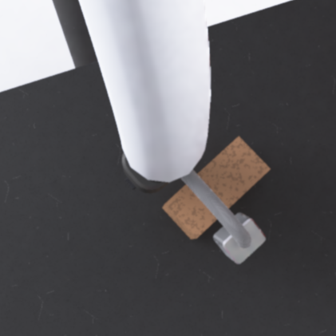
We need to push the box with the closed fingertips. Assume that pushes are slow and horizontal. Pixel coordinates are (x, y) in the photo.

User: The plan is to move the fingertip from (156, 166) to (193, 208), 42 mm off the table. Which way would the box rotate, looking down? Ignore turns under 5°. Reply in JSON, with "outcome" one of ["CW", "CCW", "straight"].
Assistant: {"outcome": "CCW"}
